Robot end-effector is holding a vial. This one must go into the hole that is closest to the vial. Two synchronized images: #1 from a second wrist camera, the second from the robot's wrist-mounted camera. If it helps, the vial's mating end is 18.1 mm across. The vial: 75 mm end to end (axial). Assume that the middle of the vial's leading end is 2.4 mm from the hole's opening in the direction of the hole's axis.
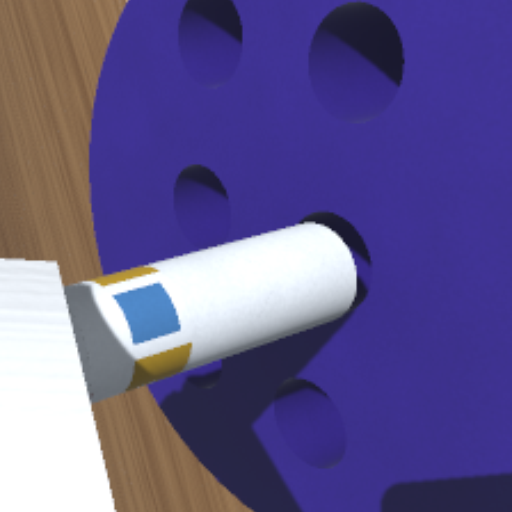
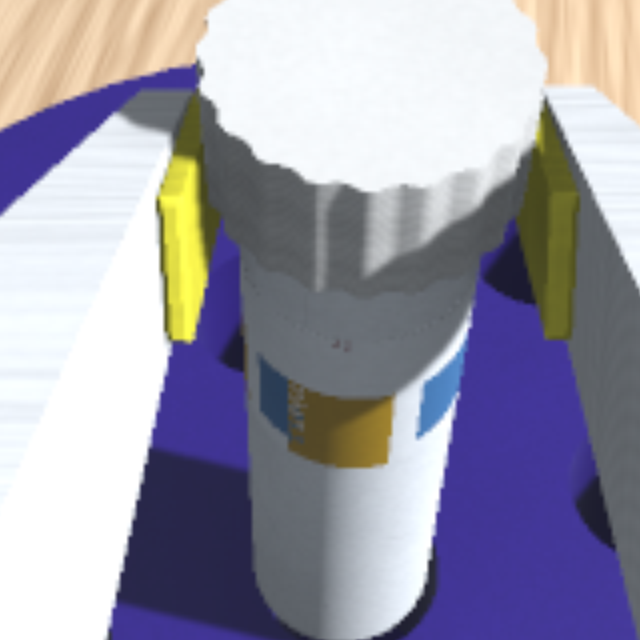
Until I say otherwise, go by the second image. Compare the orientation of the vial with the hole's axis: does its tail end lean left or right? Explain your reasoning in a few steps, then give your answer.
Tip at (340, 562)
50 mm back along its center line: (357, 283)
If it were straight, that would be at (328, 277)
The difference has a component of 29.6 px right
At about 12.86 px/mm, that's 29.6 / 12.86 = 2.3 mm
Its tail end leans asin(2.3 / 50) = 3° that way, so its tip points left
Answer: Right
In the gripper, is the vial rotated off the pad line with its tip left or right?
Left
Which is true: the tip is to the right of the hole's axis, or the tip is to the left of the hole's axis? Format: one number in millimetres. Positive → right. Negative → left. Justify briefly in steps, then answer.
Tip at (340, 562), hole at (349, 568)
Gap along the axis ≈ 2.4 mm
Pushed straight in, it lands at (341, 572)
Its miss has a component of 8.8 px left
Scale that way ≈ 9.45 px/mm
Offset = 8.8 / 9.45 = 0.9 mm
Answer: -0.9
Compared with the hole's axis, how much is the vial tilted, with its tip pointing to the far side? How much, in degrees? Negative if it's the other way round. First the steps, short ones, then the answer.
If it were straight, the vial would be seen about 26° from end-on
It's seen about 25° from end-on
Its tail end leans 26 - 25 = 1° to the near side, so its tip points to the far side
Answer: 1
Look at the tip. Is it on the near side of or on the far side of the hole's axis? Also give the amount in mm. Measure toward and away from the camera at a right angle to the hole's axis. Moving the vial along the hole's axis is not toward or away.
Near side, 0.4 mm
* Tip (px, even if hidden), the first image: (318, 271)
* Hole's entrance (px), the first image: (328, 262)
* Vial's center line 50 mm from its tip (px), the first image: (86, 342)
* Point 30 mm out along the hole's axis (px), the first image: (196, 306)
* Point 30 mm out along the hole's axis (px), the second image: (344, 421)
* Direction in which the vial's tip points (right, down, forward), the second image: [-0.04, 0.63, 0.78]
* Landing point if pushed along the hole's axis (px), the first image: (328, 268)
